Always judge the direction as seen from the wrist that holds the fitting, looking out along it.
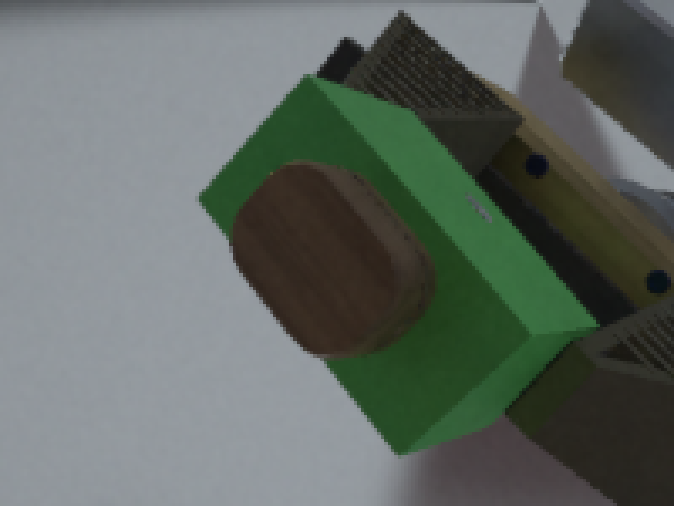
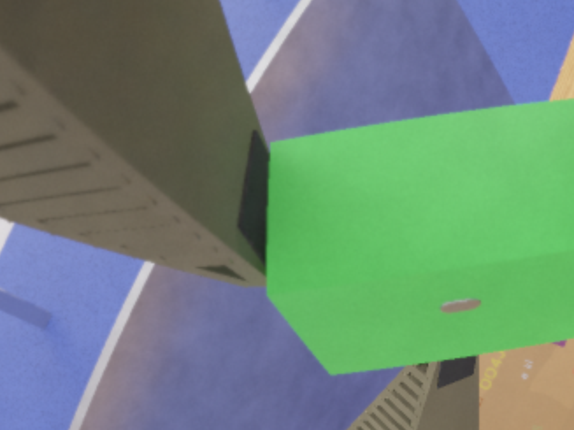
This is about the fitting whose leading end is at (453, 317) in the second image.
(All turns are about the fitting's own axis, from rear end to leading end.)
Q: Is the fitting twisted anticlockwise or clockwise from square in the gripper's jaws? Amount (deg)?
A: 5° anticlockwise
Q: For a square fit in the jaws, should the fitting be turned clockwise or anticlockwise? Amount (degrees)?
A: 5° clockwise
